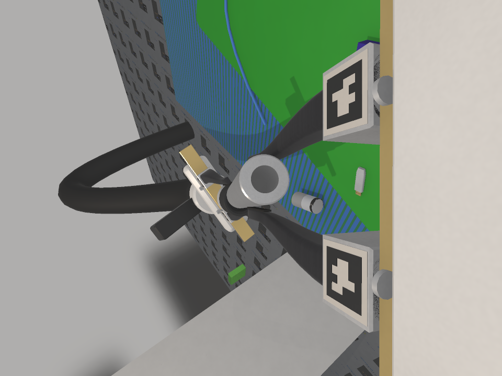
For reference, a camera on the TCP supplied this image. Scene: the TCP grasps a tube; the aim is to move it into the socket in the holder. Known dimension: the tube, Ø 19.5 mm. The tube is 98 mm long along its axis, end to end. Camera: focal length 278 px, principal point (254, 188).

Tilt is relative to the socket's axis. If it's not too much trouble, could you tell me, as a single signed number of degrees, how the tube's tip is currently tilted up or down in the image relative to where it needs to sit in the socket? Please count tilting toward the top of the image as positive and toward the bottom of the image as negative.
-5°
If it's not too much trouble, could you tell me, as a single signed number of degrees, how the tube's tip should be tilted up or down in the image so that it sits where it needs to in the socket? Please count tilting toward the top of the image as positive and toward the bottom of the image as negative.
+5°
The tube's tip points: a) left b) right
b
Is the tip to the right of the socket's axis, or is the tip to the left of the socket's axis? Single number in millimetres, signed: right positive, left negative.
-5.1
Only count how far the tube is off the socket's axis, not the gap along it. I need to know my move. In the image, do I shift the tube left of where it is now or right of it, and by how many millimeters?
Right of it, 5.1 mm
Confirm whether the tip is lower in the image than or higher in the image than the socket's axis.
higher
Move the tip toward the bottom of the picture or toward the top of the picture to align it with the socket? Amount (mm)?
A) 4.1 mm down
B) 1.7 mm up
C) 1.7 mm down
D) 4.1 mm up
A
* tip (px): (240, 194)
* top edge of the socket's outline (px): (240, 186)
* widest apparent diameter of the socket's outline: 25 px
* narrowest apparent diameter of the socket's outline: 24 px
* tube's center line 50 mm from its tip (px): (248, 189)
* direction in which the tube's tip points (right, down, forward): [-0.15, 0.08, 0.99]
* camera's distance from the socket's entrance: 22.1 cm
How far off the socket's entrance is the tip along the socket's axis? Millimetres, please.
Unclear at this size: probably 11 to 35 mm. A closer look would settle it.
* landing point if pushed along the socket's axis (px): (234, 194)
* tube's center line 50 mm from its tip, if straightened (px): (263, 197)
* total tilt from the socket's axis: 10 deg
